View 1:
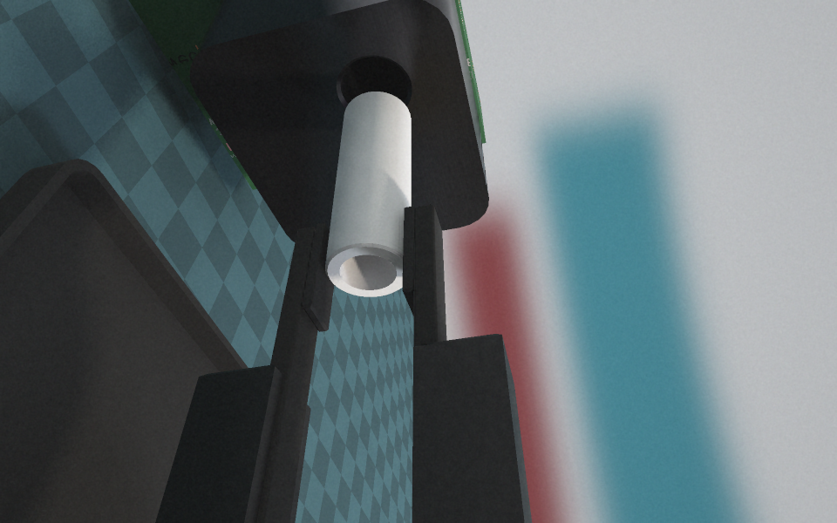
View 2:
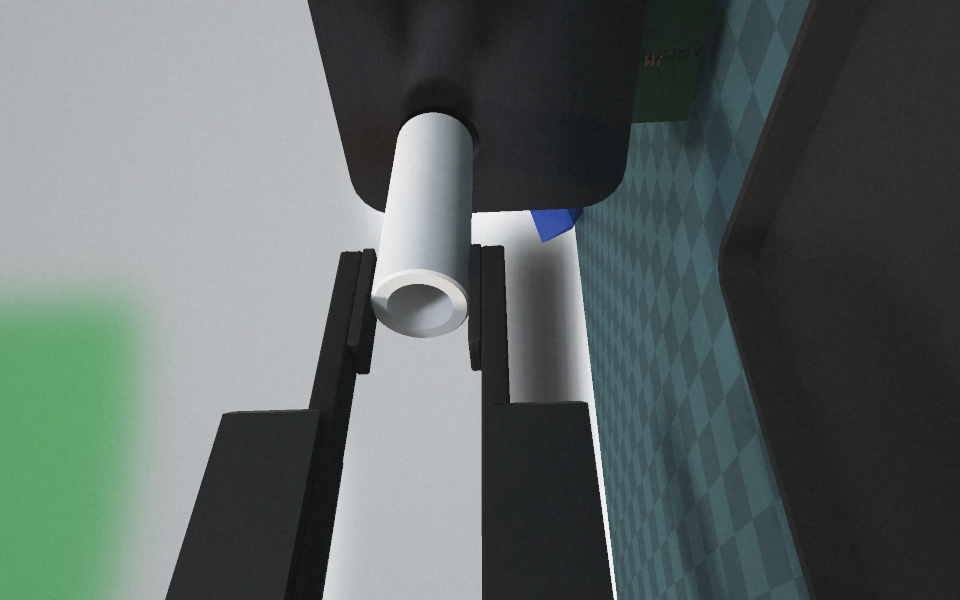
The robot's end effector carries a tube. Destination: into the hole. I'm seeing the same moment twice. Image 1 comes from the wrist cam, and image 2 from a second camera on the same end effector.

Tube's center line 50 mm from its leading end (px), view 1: [368, 267]
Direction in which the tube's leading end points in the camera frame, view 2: [0.00, -0.71, 0.70]

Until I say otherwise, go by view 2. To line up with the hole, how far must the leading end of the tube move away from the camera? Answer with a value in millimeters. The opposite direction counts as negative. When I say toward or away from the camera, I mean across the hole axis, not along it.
4.0
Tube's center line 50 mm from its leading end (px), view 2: [420, 301]

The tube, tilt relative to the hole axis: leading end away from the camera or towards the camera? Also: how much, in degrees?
0°
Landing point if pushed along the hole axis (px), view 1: [378, 102]
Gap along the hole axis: 8.1 mm
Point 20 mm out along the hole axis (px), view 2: [434, 191]
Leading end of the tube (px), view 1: [377, 120]
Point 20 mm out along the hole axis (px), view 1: [371, 136]
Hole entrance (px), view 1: [374, 89]
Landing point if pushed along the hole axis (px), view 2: [436, 128]
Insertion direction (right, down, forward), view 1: [-0.01, -0.77, 0.64]
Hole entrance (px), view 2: [438, 142]
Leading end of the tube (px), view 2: [435, 146]
